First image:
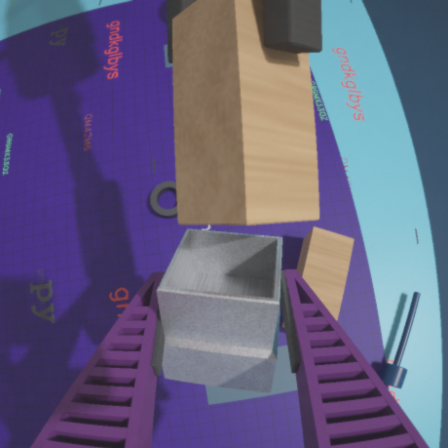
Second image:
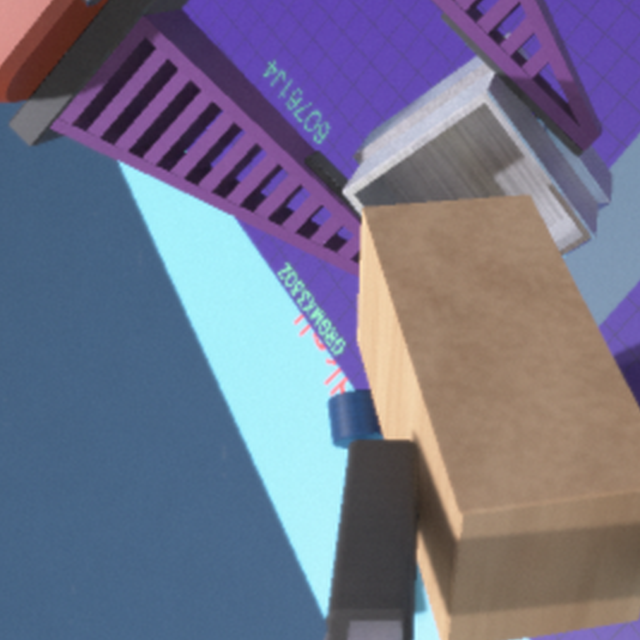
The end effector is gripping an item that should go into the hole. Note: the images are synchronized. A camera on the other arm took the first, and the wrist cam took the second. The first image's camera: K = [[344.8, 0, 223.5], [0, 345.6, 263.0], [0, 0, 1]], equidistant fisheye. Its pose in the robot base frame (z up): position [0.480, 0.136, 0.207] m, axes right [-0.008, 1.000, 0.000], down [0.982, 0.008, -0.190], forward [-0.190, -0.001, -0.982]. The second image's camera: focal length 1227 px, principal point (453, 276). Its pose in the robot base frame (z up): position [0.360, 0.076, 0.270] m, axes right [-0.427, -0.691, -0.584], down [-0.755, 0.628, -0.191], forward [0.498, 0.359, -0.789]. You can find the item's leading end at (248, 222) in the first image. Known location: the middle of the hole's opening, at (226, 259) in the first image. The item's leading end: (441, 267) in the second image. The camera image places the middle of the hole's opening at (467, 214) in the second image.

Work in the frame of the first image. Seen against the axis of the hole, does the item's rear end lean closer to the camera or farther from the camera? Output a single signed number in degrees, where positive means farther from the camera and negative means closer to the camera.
26.9
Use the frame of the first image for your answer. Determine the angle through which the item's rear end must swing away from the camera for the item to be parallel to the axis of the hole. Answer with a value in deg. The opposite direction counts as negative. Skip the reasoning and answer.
-26.9
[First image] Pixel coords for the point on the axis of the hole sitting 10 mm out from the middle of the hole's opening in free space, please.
(226, 226)
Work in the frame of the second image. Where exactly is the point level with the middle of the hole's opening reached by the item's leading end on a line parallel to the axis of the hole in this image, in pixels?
(450, 243)
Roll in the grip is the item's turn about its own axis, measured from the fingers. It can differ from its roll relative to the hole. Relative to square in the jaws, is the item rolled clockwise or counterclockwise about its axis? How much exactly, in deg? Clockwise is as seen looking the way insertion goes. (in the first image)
Clockwise, 4.4°
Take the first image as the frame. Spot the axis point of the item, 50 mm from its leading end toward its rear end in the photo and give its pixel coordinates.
(238, 35)
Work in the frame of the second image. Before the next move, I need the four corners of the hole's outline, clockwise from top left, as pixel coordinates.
(353, 194), (485, 102), (583, 235), (451, 319)
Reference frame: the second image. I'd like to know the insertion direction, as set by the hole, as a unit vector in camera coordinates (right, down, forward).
[0.14, -0.38, 0.92]
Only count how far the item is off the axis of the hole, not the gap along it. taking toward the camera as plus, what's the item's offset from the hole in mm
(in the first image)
-2 mm
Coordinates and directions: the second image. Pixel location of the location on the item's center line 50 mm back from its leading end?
(536, 520)
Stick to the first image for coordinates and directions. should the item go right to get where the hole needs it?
no
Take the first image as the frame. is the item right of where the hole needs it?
yes
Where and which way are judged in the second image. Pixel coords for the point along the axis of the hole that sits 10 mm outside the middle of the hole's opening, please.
(459, 236)
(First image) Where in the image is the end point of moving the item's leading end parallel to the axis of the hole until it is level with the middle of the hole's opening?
(246, 256)
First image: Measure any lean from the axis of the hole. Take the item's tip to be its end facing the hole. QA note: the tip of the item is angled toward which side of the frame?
Right
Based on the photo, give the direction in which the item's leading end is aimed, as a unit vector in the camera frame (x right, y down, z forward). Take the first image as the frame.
[0.04, 0.99, 0.16]
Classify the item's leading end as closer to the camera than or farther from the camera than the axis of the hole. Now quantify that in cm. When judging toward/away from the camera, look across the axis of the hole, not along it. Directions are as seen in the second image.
Farther, 0.6 cm
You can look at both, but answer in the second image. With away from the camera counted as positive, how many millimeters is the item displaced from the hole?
6 mm
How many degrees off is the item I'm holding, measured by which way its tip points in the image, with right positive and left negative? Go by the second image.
-25.7°
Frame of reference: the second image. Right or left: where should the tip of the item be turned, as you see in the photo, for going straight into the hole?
right
